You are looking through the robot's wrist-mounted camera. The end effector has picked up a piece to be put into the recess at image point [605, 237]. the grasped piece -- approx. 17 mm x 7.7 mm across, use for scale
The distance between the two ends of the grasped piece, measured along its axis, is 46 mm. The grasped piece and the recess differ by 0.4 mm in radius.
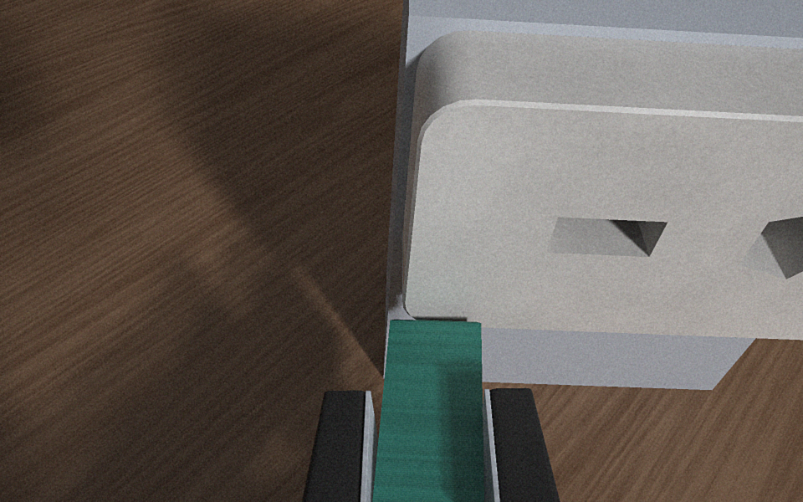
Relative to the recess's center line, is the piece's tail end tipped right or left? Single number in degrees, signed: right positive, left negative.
-3.5
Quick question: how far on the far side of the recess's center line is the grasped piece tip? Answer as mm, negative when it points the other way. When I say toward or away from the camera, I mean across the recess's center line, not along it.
+18.0
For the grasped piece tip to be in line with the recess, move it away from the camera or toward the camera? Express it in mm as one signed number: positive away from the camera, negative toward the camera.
-18.0
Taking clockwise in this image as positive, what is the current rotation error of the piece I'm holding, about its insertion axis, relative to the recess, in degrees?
-5.6°
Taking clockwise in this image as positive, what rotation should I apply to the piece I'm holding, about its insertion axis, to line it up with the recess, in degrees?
+5.6°
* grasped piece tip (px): (435, 329)
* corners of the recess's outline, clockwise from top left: (558, 217), (668, 222), (649, 257), (545, 252)
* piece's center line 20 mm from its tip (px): (431, 427)
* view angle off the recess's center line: 49.6 degrees
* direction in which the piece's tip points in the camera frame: [0.07, -0.75, 0.65]
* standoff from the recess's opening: 1.7 mm
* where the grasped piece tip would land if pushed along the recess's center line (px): (435, 322)
